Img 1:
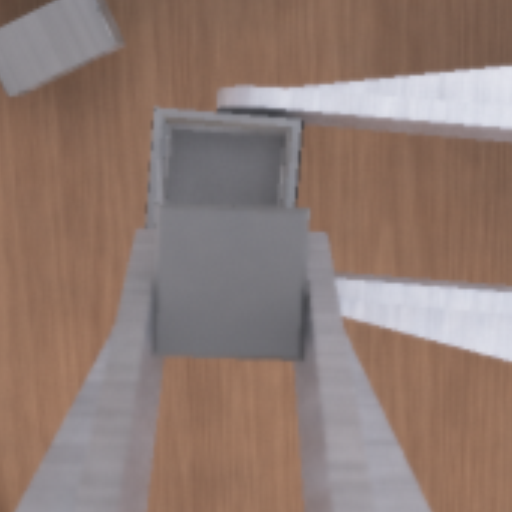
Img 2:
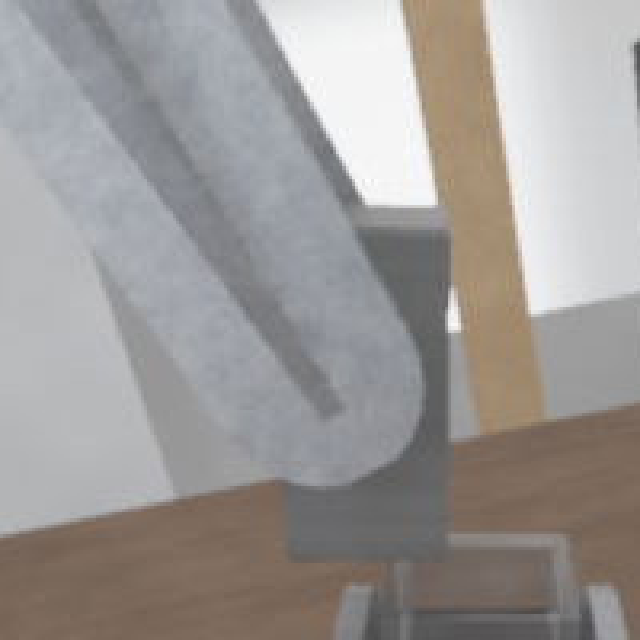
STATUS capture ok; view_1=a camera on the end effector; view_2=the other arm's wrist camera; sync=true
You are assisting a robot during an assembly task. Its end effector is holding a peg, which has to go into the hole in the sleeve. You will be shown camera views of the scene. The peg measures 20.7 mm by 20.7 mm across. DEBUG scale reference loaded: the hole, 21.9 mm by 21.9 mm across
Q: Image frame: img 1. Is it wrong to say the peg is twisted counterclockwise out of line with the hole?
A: No
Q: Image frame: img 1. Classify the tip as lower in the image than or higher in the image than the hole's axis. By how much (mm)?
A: 15 mm lower
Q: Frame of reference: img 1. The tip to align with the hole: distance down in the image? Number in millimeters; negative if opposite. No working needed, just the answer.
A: -15
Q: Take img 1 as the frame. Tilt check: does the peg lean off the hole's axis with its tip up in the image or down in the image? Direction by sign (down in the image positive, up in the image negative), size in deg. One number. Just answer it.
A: 1.4
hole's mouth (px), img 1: (222, 187)
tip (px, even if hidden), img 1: (231, 272)
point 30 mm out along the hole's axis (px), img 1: (220, 181)
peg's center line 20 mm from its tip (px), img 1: (231, 276)
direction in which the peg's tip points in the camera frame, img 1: [0.00, -0.06, 1.00]
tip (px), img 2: (371, 530)
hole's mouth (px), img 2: (480, 573)
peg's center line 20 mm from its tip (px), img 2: (366, 387)
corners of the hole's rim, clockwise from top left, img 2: (408, 540), (551, 540), (561, 610), (398, 610)
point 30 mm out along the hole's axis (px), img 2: (480, 366)
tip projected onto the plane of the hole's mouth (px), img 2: (374, 582)
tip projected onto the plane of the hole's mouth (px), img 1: (232, 269)
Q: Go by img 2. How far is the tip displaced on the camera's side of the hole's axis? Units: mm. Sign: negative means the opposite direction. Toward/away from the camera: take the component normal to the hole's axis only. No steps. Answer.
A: 2
